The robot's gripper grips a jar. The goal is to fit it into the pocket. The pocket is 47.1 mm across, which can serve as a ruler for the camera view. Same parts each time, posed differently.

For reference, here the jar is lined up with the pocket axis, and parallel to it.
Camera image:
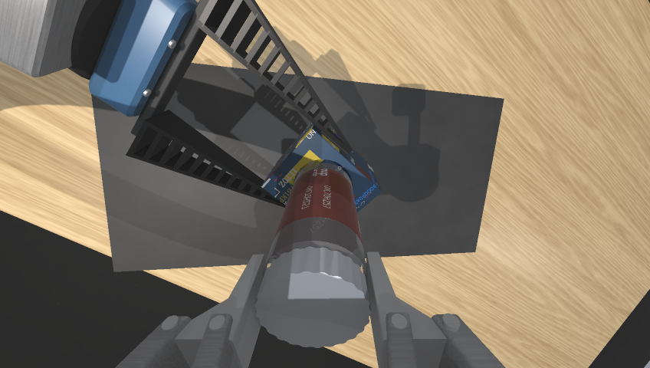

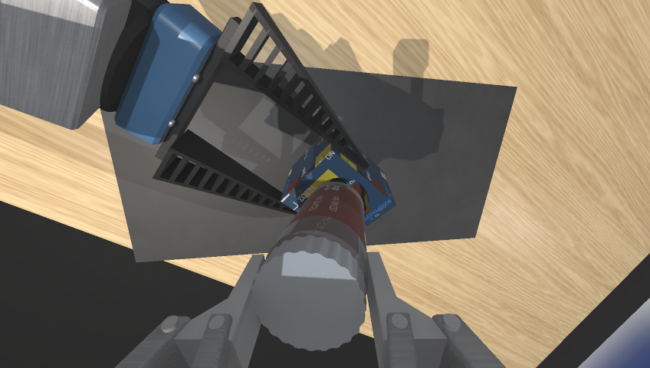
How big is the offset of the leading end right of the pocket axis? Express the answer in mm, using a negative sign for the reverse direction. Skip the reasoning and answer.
-3.9
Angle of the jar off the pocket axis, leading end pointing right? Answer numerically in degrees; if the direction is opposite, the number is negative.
6
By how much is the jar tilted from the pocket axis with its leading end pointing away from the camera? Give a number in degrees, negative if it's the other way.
19

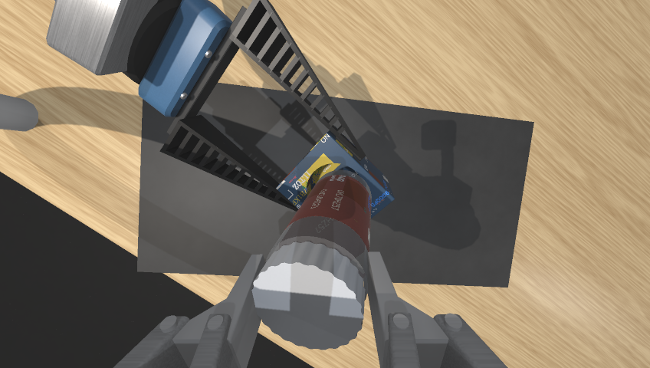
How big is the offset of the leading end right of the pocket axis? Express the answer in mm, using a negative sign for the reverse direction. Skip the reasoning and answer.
6.3
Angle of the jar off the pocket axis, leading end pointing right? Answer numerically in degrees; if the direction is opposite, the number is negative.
3
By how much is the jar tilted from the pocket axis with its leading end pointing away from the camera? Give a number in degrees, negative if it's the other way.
-3

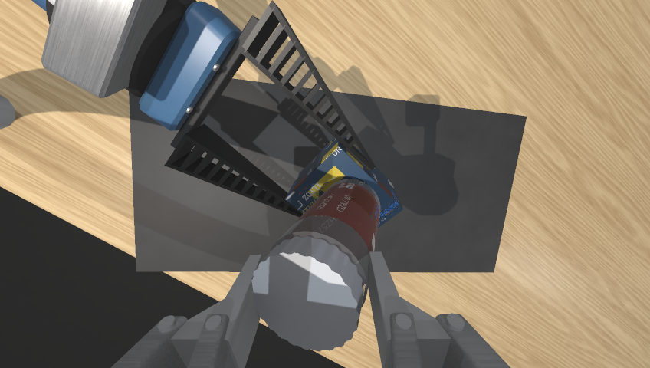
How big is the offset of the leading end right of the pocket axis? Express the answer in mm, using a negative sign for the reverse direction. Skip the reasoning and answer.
4.8
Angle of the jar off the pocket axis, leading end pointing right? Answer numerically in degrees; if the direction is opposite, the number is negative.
11
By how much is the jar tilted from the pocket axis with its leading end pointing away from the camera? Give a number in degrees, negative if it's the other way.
8

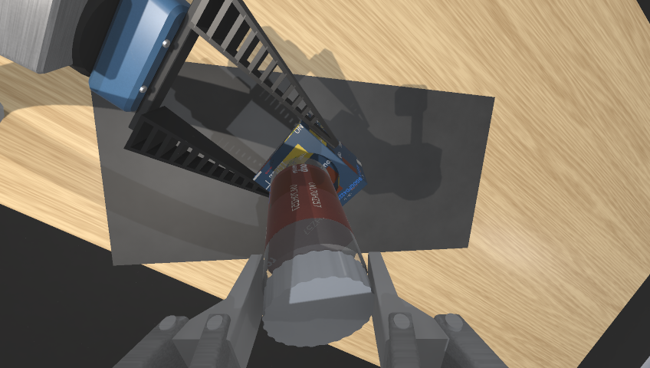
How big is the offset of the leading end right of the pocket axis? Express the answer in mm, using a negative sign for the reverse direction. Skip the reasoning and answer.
-7.5
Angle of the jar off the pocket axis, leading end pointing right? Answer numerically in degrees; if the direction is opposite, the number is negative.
-12
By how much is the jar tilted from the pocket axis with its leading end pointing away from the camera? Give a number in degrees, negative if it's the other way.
-1
